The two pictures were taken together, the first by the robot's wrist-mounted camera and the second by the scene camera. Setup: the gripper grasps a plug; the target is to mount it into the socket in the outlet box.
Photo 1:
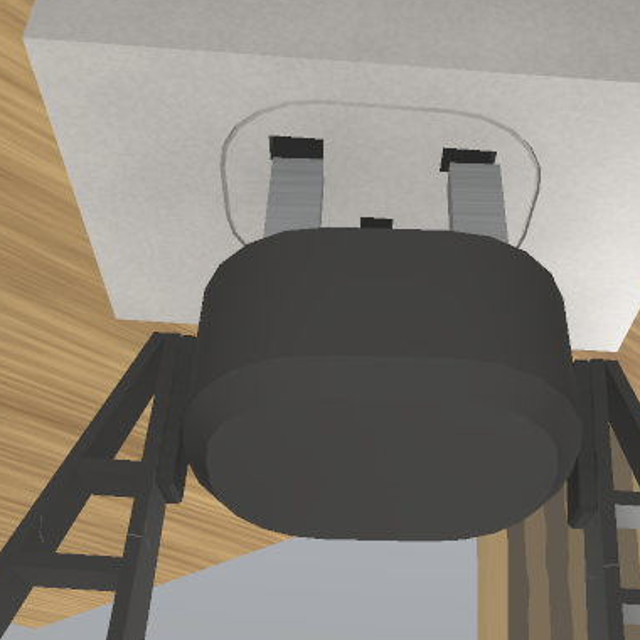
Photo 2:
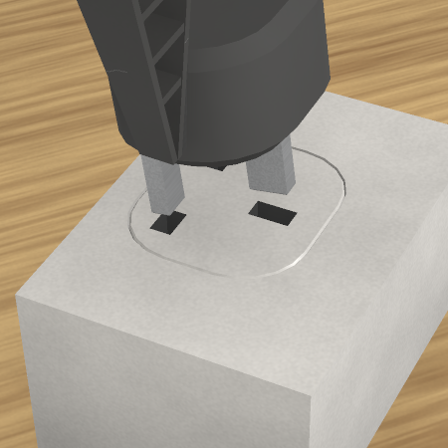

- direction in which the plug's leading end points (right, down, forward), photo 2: [0.12, 0.76, 0.64]
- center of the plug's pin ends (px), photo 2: (237, 182)
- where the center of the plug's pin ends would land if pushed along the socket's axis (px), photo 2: (237, 199)
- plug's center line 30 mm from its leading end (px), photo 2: (217, 43)
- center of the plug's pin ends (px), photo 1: (383, 225)

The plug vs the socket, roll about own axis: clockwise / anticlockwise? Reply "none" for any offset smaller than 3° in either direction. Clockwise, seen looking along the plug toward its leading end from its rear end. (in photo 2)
none

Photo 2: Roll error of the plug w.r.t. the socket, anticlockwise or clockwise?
anticlockwise
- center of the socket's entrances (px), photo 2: (237, 202)
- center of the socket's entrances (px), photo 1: (378, 203)

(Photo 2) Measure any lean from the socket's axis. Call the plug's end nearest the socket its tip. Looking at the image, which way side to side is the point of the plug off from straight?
Right
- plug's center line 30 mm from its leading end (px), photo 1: (382, 408)

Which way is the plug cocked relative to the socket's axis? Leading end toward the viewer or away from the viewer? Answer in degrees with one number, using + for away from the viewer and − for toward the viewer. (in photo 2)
-5
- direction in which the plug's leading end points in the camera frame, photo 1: [0.01, -0.77, 0.63]
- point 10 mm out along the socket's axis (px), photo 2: (237, 161)
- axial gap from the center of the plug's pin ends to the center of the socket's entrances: 4.1 mm

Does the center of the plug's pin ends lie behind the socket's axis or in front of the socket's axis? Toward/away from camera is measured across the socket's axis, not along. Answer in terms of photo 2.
behind

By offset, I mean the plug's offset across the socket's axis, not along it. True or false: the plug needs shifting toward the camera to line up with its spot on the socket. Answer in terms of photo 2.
True
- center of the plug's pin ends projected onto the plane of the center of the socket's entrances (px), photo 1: (384, 201)
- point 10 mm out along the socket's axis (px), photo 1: (374, 262)
